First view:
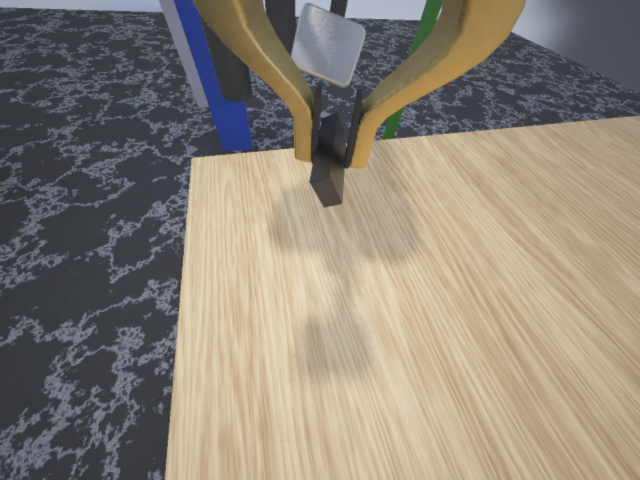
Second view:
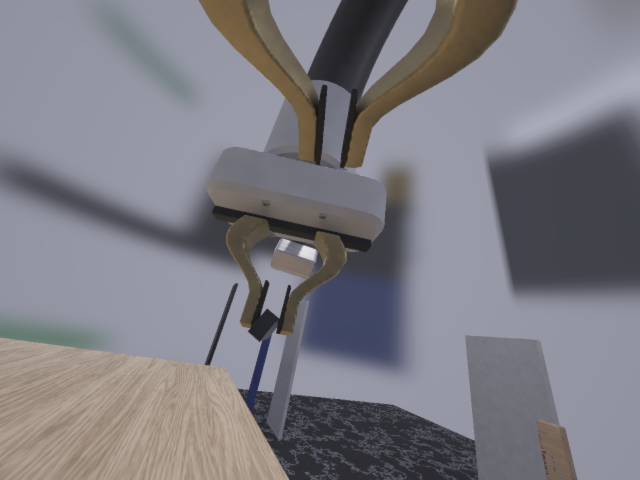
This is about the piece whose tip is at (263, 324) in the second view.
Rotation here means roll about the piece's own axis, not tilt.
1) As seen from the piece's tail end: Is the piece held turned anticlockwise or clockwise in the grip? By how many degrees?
Anticlockwise, 26.9 degrees
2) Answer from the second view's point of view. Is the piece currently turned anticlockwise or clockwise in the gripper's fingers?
Clockwise
